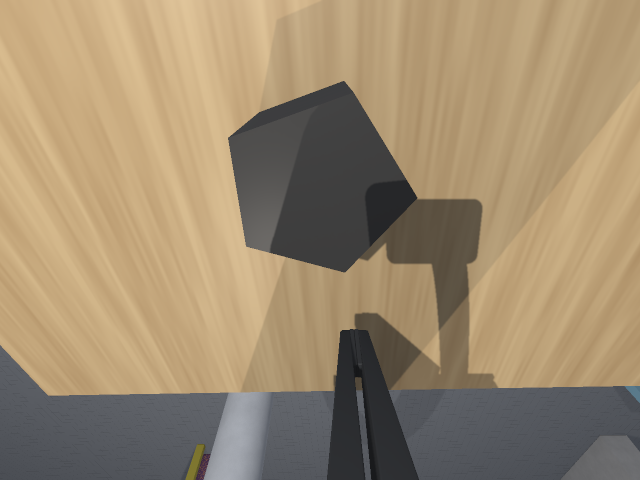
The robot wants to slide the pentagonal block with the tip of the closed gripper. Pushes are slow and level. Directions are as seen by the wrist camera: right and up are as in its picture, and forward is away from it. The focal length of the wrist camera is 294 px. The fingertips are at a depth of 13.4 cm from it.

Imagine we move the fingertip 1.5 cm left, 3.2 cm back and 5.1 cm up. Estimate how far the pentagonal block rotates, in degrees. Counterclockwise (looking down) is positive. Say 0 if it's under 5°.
0

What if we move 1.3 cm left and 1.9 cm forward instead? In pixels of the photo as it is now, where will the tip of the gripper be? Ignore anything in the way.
[323, 323]

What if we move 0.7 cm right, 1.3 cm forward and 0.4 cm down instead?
[365, 334]

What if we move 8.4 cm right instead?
[536, 335]

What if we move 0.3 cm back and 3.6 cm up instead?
[354, 257]
